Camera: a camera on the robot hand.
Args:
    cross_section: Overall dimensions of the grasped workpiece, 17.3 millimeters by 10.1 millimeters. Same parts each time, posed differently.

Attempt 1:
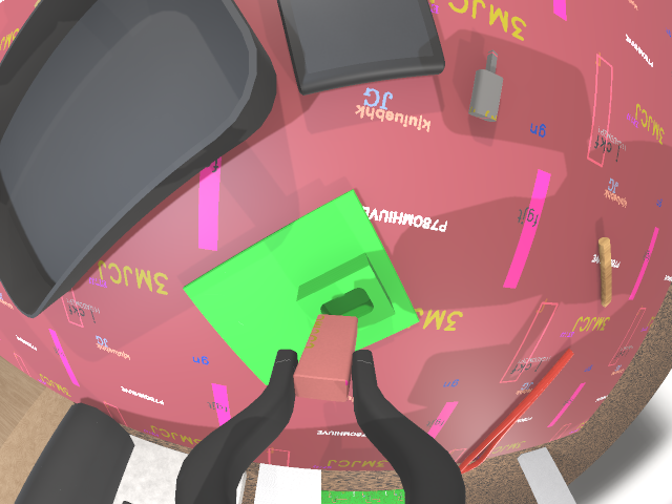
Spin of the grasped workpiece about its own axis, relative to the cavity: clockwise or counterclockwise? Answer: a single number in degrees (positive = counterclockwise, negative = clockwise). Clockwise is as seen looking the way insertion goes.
-29

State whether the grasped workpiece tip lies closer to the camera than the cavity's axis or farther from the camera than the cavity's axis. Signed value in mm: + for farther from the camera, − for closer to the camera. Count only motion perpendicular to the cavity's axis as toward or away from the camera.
5.9

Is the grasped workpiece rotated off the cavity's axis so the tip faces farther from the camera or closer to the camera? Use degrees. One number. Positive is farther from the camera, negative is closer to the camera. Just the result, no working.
6

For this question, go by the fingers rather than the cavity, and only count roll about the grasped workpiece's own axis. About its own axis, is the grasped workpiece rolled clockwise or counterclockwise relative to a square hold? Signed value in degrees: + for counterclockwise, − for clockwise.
0

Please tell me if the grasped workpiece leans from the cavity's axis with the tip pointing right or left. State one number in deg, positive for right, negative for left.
9
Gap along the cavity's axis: 3.5 mm

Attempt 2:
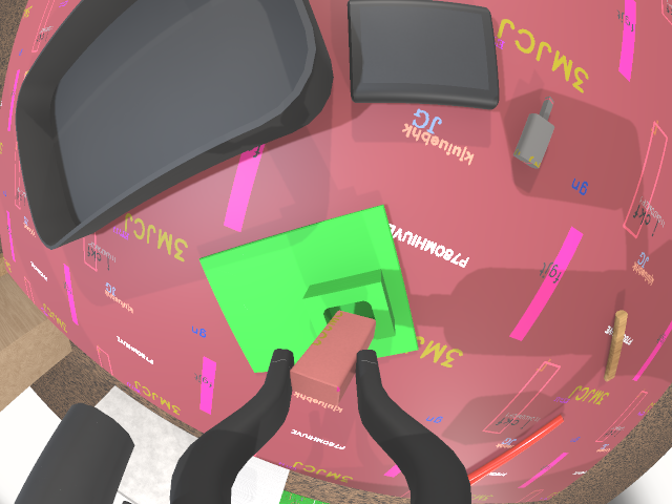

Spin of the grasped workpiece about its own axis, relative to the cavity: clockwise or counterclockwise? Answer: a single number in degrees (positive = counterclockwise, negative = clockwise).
-22

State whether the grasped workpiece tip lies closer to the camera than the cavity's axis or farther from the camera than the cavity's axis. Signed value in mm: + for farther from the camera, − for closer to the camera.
0.4

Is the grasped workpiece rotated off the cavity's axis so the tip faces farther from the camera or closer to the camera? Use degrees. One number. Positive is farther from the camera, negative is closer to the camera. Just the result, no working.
-2

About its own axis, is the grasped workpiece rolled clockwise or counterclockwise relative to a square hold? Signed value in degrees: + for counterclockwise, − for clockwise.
-4

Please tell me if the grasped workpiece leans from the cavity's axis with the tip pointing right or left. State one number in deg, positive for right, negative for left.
14
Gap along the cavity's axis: 3.0 mm

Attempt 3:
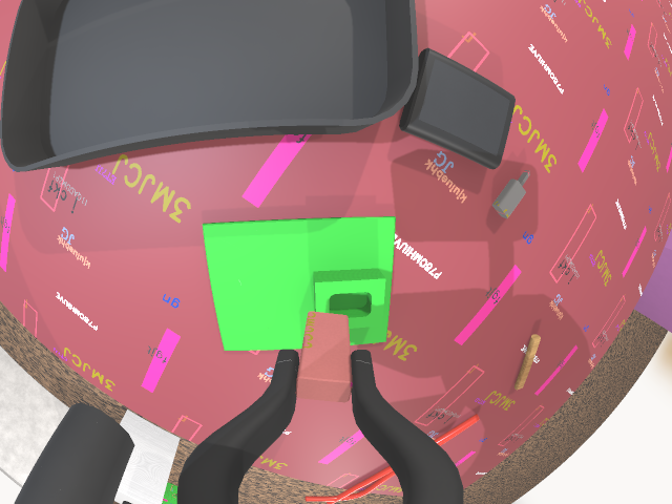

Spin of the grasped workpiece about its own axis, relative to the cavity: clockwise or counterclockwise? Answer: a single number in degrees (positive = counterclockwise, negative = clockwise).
-7

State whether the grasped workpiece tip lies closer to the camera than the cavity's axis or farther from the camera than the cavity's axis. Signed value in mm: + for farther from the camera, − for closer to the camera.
-6.0

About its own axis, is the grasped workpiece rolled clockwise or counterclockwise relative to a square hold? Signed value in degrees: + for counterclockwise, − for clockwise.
-7

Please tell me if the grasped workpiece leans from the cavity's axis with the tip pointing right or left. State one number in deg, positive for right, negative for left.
7
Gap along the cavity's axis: 18.6 mm

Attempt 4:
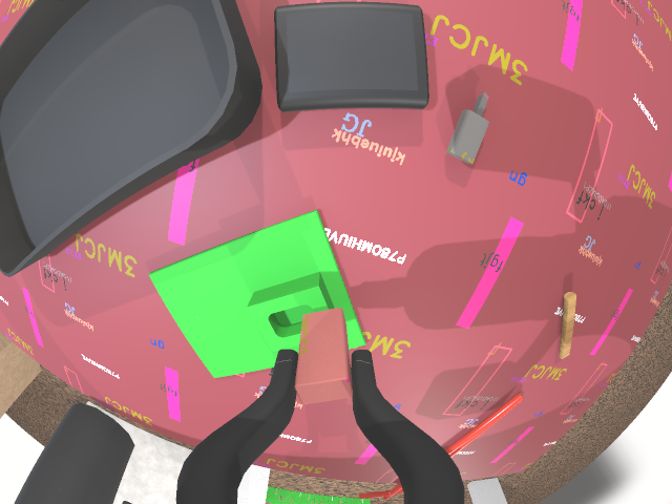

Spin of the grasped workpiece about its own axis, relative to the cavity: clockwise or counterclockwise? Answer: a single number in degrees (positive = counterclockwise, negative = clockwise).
-6

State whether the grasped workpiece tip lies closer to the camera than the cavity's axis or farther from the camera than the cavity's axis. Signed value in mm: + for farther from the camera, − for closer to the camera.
-6.2

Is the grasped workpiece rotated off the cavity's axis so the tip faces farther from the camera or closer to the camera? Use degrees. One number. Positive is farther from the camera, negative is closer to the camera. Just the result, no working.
0

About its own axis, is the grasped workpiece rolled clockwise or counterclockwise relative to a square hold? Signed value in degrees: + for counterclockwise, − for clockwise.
12

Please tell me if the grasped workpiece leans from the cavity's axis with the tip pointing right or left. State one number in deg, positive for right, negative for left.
-1
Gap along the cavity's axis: 4.4 mm

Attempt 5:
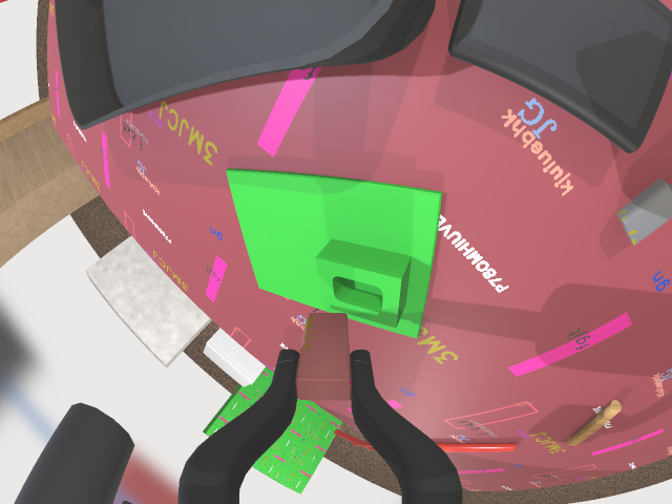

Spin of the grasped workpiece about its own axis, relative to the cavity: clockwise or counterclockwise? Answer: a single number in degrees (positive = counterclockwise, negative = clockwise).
0

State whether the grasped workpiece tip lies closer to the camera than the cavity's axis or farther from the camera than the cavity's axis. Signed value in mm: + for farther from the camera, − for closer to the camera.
18.0

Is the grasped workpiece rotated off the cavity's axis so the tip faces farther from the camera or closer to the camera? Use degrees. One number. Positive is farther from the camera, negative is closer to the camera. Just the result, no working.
28

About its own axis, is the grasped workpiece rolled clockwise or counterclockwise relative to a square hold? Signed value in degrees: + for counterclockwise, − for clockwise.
0

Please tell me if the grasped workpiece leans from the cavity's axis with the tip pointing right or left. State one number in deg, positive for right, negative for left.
-16
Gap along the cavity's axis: 7.3 mm

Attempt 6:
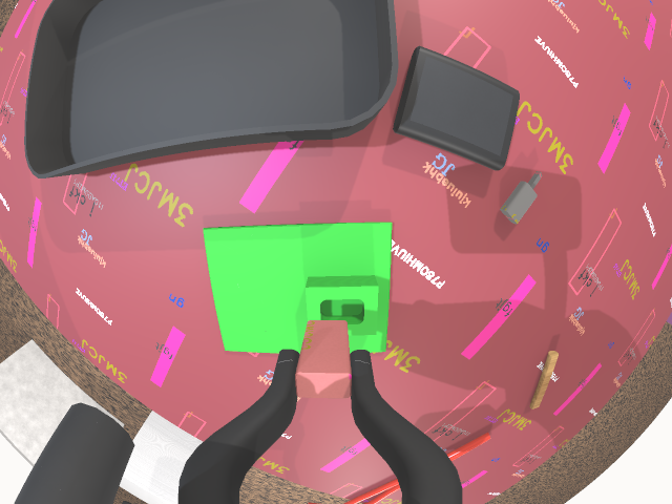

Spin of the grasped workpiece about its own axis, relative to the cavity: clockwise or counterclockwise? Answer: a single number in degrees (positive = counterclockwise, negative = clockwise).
-1

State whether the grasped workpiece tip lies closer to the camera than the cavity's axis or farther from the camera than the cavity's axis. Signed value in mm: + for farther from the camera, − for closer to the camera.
-0.2

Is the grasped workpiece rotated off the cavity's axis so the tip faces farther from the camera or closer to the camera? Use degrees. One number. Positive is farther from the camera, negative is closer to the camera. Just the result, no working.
6

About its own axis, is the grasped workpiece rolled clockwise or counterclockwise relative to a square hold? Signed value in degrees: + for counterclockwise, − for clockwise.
0

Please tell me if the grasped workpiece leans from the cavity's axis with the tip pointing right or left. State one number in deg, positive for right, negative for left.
0
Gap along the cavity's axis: 17.1 mm

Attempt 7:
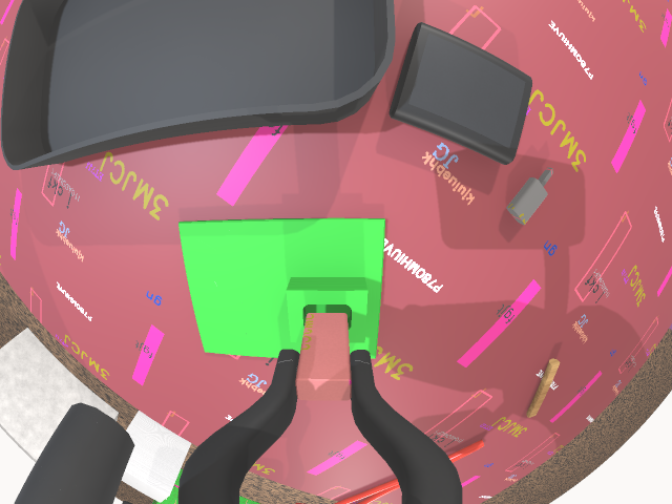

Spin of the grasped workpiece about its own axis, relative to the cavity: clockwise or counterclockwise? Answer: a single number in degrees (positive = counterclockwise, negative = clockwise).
0

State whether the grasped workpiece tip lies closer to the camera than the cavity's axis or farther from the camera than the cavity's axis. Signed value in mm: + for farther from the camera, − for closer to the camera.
0.0

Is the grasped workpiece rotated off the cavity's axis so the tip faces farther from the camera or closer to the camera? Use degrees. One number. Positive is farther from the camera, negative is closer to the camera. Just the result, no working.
0

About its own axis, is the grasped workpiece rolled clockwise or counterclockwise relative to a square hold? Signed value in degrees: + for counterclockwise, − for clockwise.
0

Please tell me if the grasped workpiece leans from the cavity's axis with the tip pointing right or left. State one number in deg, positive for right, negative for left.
0
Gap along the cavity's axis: 3.5 mm

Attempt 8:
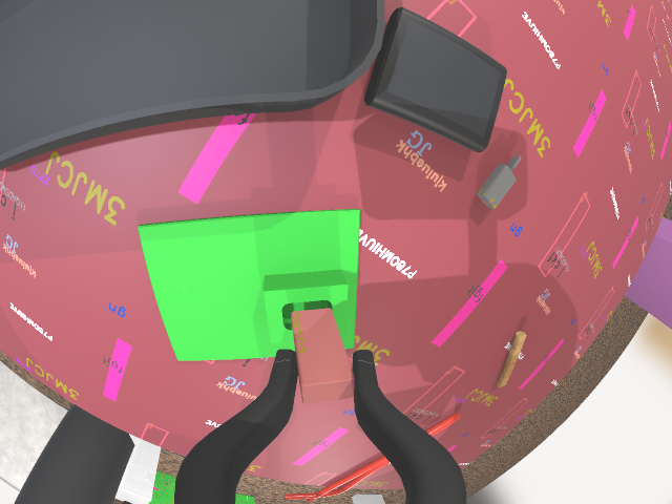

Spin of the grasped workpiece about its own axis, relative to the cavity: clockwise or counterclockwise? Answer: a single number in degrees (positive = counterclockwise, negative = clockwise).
0

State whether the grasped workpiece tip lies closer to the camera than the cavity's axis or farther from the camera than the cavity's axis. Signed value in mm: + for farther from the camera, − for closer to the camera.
1.2

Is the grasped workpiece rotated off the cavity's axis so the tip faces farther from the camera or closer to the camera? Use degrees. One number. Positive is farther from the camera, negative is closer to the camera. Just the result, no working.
0

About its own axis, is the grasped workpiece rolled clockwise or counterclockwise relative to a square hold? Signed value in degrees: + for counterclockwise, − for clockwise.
0

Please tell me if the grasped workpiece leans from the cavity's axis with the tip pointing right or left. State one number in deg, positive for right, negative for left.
0
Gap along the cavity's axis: 1.3 mm
